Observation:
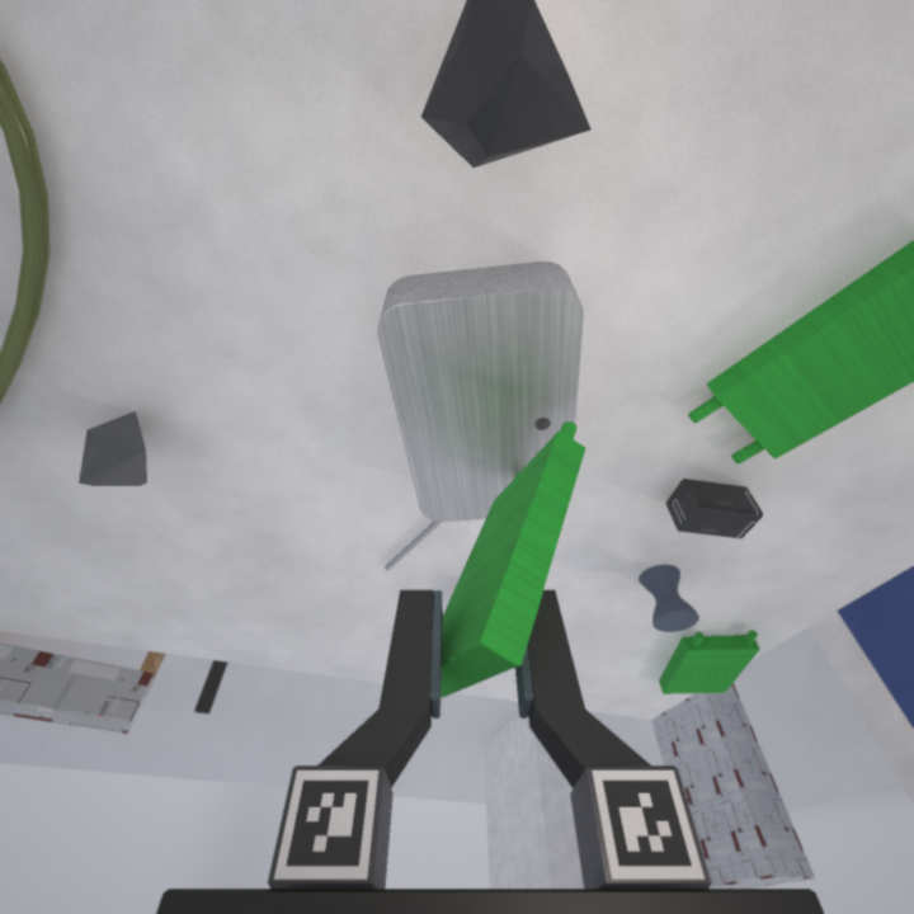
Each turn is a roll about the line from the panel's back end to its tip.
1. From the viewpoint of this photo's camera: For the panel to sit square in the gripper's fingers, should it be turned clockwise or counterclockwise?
Counterclockwise

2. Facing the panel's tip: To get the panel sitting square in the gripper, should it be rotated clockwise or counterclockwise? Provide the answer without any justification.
Clockwise

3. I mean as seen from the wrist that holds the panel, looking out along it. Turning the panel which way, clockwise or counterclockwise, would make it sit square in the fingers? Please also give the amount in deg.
Counterclockwise, 23.5°

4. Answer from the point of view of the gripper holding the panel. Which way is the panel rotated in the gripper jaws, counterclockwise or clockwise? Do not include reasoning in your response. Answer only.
Clockwise
